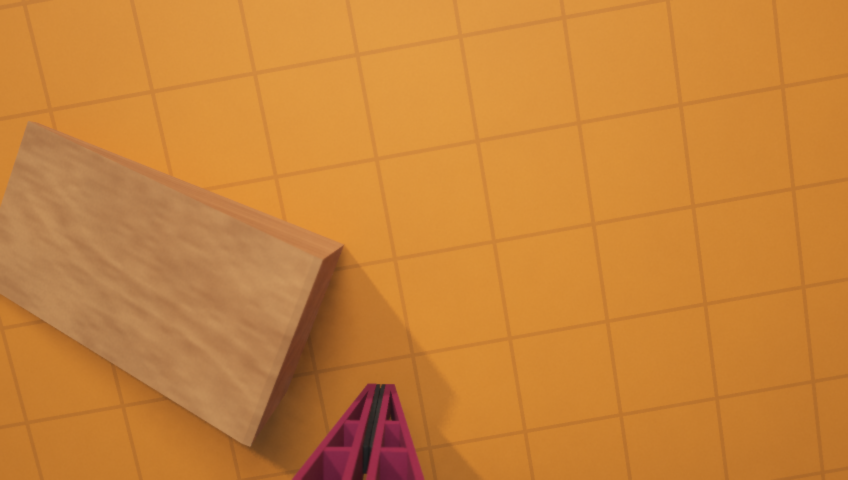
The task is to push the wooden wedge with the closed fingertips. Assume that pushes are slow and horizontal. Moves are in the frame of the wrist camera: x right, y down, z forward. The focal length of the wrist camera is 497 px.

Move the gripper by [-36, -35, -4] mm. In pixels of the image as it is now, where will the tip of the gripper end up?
[247, 273]

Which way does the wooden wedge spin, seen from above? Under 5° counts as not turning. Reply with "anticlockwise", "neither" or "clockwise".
anticlockwise
